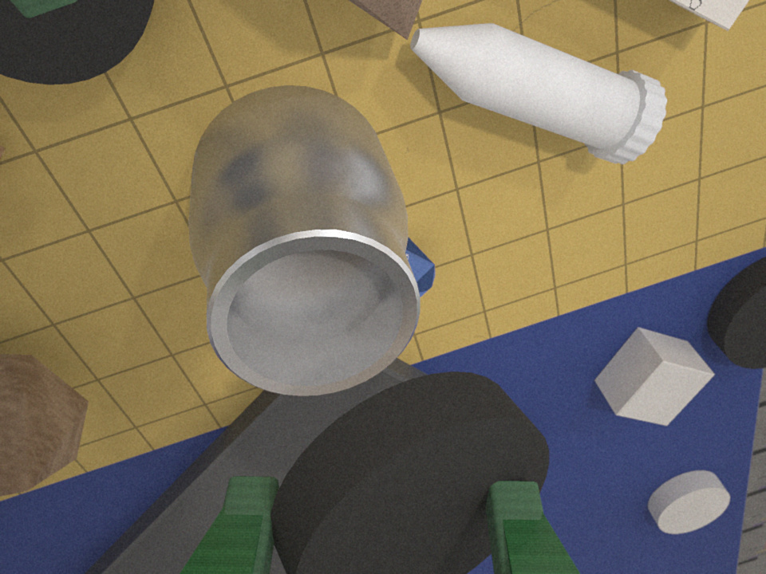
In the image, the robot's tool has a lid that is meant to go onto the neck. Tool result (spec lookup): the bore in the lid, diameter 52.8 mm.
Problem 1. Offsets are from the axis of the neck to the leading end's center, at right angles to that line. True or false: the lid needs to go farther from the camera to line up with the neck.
False

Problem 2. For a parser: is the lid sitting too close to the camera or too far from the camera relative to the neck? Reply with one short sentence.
It is too far from the camera.

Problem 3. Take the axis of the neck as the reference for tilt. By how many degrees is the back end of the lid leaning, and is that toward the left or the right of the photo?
16°, toward the right.

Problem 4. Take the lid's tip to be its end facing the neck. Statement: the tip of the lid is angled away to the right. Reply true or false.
false

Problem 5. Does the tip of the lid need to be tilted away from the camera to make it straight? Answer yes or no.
yes

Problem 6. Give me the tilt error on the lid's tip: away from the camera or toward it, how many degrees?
Toward the camera, 3°

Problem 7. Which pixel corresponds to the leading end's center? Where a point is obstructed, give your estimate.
(398, 476)

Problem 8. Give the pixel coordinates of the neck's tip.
(316, 323)

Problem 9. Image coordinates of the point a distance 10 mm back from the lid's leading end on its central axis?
(422, 513)

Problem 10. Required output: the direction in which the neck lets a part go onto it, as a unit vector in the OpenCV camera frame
[-0.19, -0.60, 0.78]

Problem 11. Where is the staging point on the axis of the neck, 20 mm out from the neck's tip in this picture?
(327, 382)

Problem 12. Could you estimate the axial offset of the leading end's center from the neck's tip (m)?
0.0382 m

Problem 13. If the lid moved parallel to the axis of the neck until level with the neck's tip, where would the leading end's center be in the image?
(367, 353)
